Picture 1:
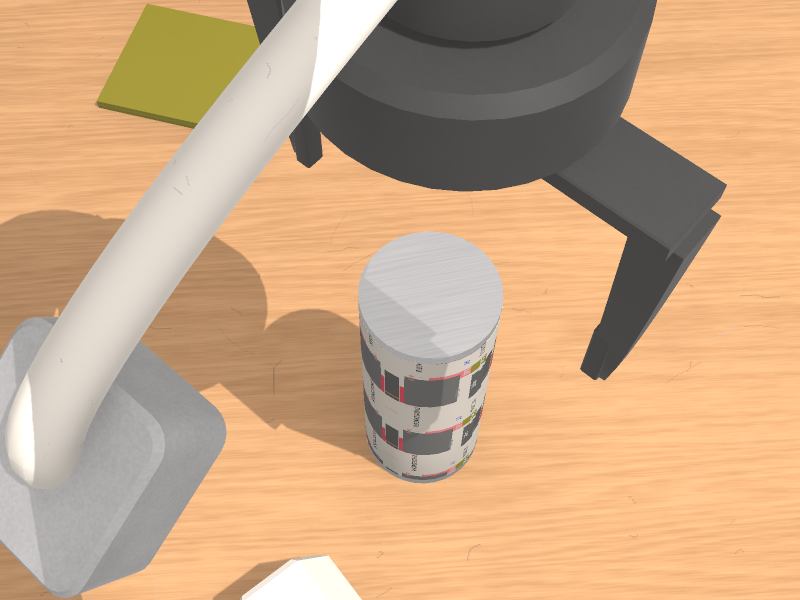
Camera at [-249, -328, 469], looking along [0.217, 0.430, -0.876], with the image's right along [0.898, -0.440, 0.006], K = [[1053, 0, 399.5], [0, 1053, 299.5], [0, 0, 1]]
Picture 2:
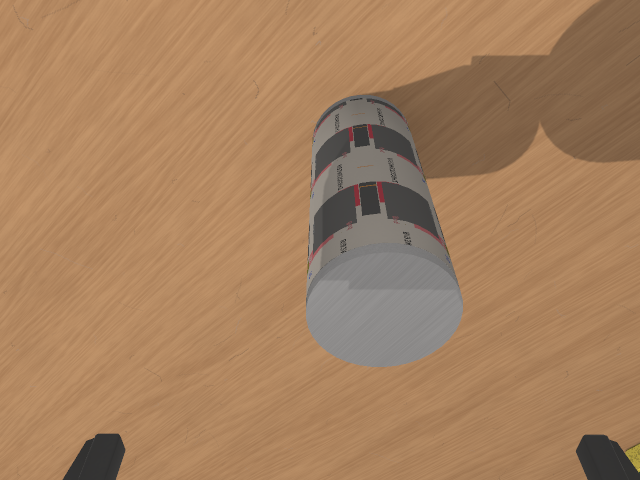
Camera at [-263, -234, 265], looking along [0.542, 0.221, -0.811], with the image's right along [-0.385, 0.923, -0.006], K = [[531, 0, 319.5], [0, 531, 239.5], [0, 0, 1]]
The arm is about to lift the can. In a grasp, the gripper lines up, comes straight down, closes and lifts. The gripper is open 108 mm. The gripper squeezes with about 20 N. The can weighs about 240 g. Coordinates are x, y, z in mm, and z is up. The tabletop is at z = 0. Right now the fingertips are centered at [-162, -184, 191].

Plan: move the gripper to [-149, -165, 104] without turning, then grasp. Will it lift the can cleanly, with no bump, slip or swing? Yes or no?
Yes

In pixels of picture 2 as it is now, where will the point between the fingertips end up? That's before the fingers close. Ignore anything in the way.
[371, 272]

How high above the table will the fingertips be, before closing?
104 mm

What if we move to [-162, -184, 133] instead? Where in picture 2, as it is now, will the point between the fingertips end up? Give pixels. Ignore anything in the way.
[343, 283]

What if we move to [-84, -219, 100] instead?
[197, 336]

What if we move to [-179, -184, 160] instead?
[371, 305]
